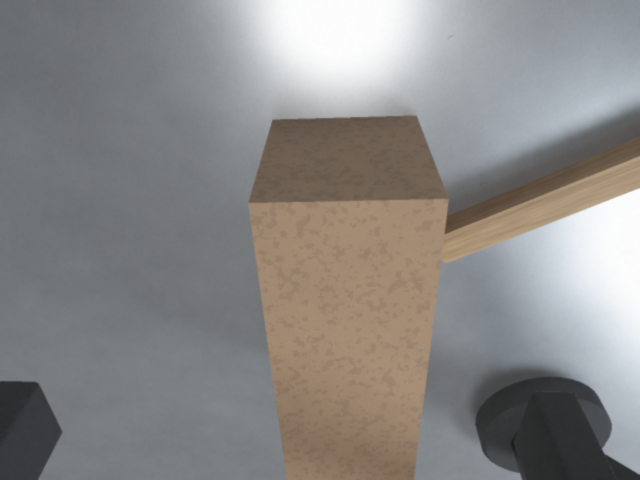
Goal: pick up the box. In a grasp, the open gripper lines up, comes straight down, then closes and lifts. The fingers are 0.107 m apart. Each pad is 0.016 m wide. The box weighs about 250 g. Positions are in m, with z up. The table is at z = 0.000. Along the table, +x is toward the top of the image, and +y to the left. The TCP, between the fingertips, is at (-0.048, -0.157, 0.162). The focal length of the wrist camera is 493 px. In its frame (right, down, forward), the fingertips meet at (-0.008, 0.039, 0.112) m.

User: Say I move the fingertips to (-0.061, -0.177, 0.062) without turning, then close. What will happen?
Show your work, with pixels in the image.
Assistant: Open fingertips: (225, 224) and (487, 227)
Their height above the table: 0.062 m
Way in: clear.
The fingers overlap it by 0.020 m from their tips.
Width at the pads: 0.069 m
Once gripped, the pads press on it head-on.
Weight: about 250 g
Center of mass: (347, 310), 0.066 m horizontally from the middle of where it's gripped
The pads can hold that.
Answer: It's held firmly, and lifts cleanly.
